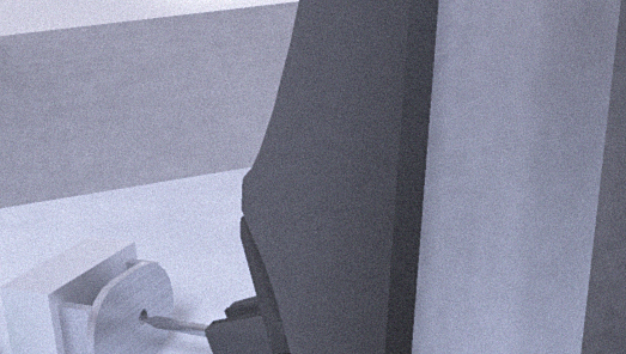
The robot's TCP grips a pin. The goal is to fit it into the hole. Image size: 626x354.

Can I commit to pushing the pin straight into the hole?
Not yet. Swing the pin's rear end 3 degrees away from the viewer, pivoting on its tip. Shift the pin 0.6 mm toward the top of the picture and 1.1 mm away from the viewer. Then guide it straight in.

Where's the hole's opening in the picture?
[143, 317]

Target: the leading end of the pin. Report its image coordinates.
[141, 319]

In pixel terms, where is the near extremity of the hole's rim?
[139, 316]

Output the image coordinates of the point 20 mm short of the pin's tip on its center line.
[203, 330]

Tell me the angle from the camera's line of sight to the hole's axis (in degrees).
57 degrees

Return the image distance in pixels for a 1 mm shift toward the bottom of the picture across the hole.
3.7

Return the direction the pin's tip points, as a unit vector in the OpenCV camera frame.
[-0.80, -0.04, 0.59]

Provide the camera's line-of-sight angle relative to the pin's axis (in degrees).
54 degrees

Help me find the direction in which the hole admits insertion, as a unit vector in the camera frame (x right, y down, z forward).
[-0.83, -0.05, 0.55]

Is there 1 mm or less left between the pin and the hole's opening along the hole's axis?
yes

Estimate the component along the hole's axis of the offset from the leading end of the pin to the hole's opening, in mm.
0.2 mm

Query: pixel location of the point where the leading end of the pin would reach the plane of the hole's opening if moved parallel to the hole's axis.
[141, 319]
